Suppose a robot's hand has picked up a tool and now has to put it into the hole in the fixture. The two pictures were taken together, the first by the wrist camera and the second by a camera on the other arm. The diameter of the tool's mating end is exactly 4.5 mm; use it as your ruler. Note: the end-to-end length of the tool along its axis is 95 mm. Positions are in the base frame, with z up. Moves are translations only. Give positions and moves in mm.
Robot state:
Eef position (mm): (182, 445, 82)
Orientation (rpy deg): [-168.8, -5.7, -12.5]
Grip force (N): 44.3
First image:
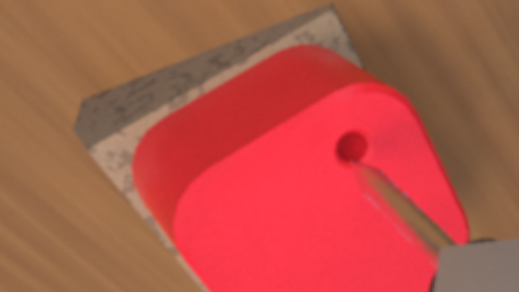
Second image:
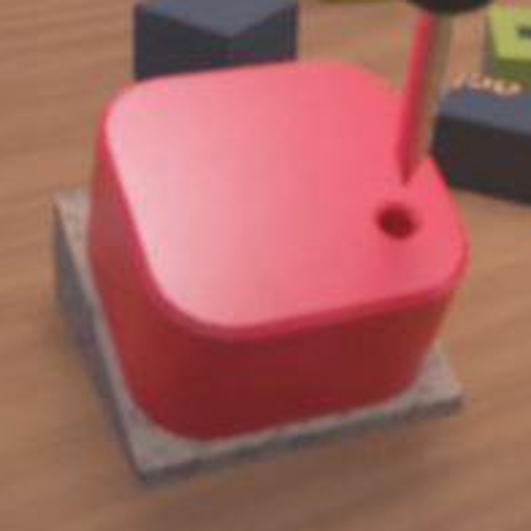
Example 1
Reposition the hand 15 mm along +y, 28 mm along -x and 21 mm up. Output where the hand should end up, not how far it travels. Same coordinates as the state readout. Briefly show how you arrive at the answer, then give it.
Now at (182, 445, 82)
Move by (-28, 15, 21)
x: 182 - 28 = 154
y: 445 + 15 = 460
z: 82 + 21 = 103
Final answer: (154, 460, 103)
